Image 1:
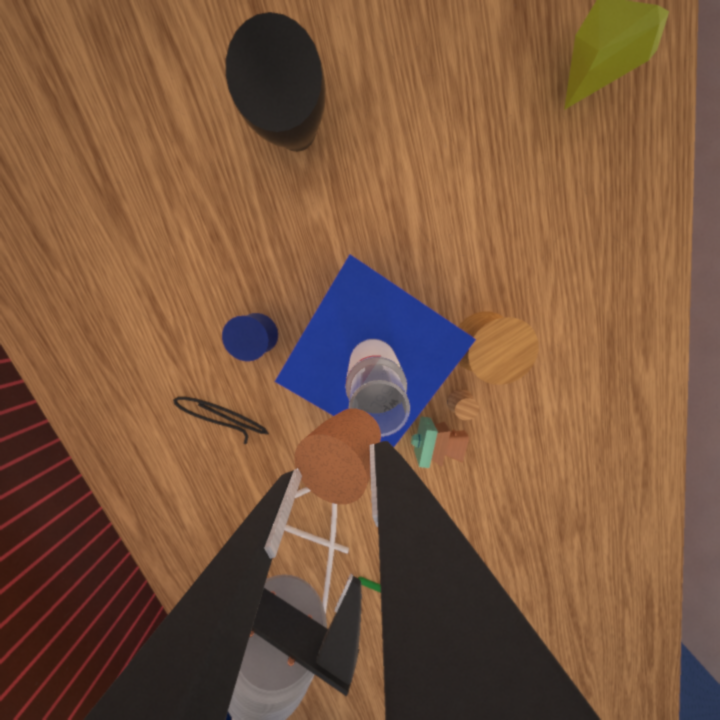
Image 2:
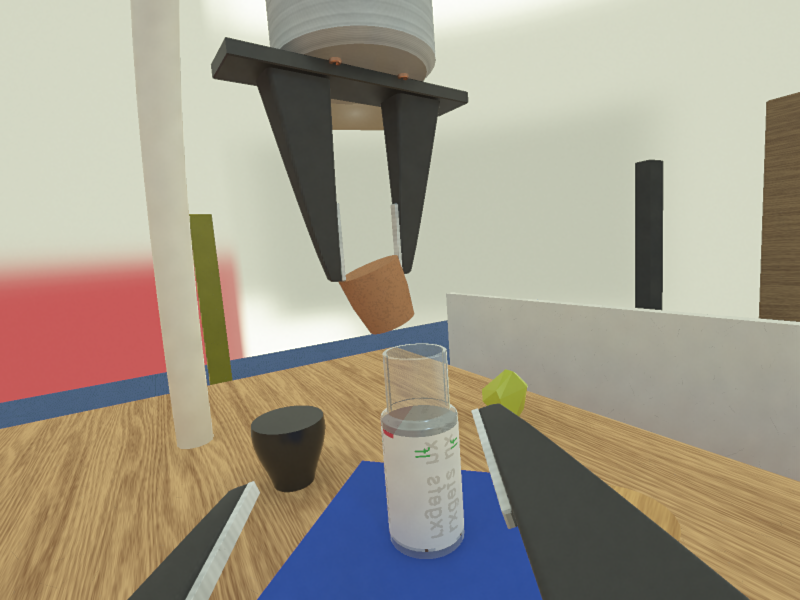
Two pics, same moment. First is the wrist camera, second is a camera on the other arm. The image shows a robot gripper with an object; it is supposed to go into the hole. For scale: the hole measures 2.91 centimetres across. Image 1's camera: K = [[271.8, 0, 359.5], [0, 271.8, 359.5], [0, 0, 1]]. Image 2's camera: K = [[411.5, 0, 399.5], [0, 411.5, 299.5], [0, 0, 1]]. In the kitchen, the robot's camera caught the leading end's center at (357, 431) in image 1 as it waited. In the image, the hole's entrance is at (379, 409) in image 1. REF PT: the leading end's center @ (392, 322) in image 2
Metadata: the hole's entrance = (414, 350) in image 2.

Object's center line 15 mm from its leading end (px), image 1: (344, 449)
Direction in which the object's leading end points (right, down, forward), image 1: [0.36, -0.28, 0.89]
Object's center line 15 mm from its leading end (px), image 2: (379, 294)
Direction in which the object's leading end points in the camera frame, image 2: [0.39, 0.89, 0.24]
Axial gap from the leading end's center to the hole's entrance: 0.0167 m
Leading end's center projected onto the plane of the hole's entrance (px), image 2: (394, 355)
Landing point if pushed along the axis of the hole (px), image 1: (357, 415)

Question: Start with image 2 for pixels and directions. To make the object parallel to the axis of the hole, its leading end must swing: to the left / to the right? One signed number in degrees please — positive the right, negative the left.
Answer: -19

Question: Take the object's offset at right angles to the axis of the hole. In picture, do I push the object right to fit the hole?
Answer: Yes

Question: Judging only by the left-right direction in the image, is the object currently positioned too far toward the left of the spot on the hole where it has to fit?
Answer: Yes

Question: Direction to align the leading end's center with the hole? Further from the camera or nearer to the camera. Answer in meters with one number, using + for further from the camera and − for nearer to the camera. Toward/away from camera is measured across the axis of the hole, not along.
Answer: 0.0062

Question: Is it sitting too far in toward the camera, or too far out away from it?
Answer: Too far in toward the camera

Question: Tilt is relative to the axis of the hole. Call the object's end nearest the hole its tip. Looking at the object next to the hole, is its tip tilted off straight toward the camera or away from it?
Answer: Its tip is tilted off away from the camera.

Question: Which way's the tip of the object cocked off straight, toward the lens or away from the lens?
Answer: Away
